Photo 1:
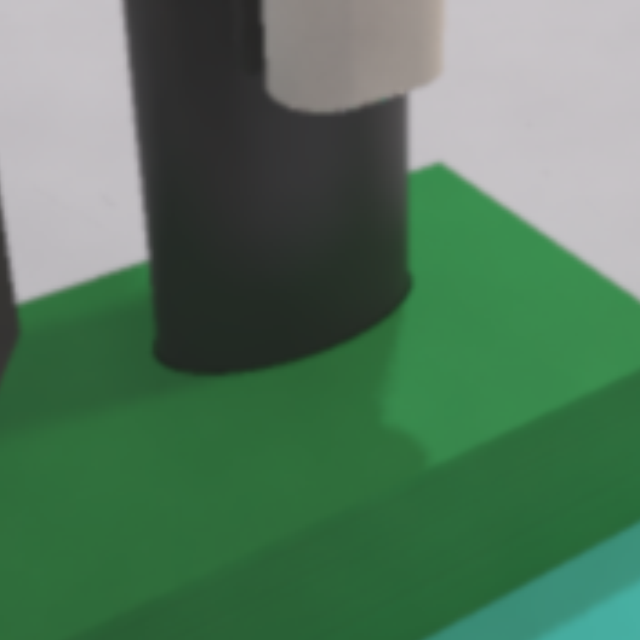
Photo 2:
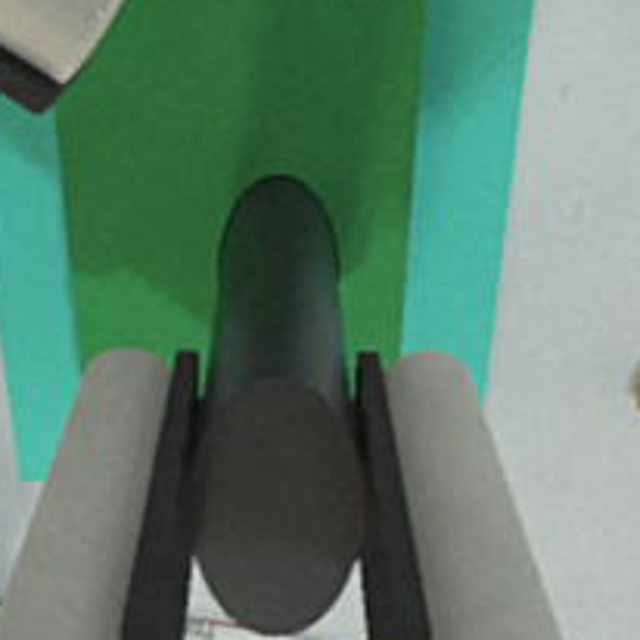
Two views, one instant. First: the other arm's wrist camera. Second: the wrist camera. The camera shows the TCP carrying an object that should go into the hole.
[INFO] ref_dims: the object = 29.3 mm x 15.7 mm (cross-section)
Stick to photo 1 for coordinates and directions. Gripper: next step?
It's lined up and straight, so guide it straight in.
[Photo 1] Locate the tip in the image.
[287, 309]
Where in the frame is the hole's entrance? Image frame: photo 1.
[287, 310]
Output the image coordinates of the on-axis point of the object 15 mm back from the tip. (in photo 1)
[281, 188]
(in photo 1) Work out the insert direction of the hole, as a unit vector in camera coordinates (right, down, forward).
[0.00, 0.90, 0.44]
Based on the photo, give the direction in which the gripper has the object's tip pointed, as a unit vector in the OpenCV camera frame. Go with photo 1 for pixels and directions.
[0.00, 0.90, 0.44]
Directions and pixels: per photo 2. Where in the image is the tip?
[278, 279]
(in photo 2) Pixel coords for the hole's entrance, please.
[278, 279]
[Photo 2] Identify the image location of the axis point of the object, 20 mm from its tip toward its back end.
[277, 352]
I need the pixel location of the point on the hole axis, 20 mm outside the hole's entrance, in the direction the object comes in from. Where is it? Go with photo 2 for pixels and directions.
[277, 352]
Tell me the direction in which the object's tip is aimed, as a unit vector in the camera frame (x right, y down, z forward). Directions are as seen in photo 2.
[0.00, -0.45, 0.89]
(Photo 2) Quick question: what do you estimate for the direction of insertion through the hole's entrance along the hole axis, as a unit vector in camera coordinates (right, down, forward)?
[0.00, -0.45, 0.89]
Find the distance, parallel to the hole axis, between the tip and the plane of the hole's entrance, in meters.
0.0002 m
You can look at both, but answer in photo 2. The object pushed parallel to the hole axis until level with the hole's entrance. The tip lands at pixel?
[278, 279]
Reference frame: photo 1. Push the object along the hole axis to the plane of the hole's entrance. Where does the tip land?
[287, 310]
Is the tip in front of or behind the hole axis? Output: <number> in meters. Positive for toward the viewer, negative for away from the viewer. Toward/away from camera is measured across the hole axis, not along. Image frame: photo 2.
0.0000
